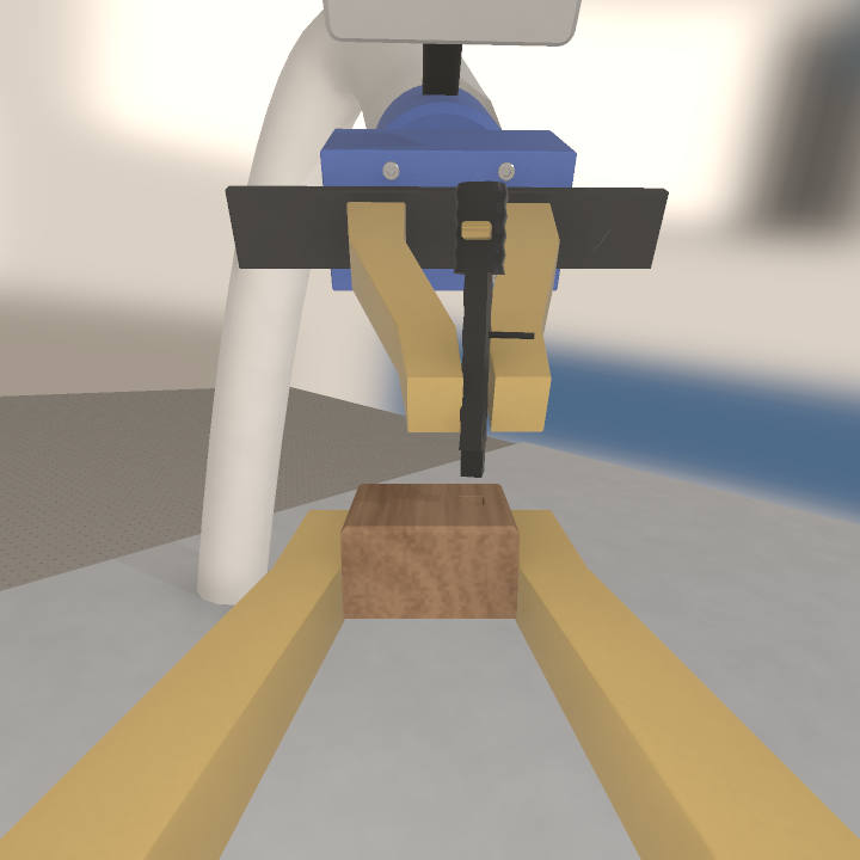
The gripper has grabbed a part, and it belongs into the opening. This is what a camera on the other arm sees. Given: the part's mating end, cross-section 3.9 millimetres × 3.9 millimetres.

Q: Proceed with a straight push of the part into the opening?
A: No. Roll the part 11° counterclockwise, as seen from its back end. Then push it straight in.

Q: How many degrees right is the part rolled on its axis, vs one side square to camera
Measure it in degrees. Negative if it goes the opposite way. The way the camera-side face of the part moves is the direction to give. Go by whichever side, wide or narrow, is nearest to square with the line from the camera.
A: -7

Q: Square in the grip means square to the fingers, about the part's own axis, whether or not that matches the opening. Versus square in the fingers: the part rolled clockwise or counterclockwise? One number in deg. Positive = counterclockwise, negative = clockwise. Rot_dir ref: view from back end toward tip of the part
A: -13
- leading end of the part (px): (472, 474)
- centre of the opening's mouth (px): (471, 500)
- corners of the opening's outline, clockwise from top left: (459, 496), (482, 496), (484, 504), (460, 504)
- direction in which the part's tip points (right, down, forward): [-0.02, 0.98, 0.22]
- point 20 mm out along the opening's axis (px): (473, 392)
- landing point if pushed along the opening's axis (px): (471, 500)
